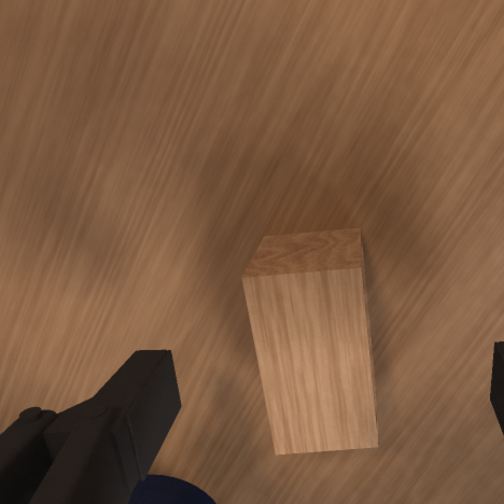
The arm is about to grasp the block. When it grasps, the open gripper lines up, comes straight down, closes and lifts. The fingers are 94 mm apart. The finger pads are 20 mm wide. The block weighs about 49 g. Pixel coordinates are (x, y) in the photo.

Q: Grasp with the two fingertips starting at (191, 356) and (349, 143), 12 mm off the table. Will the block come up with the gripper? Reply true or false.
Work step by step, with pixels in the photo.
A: Way in: clear.
The fingers overlap it by 27 mm from their tips.
They meet a corner or a slope.
That's too steep for friction to hold.
Answer: false
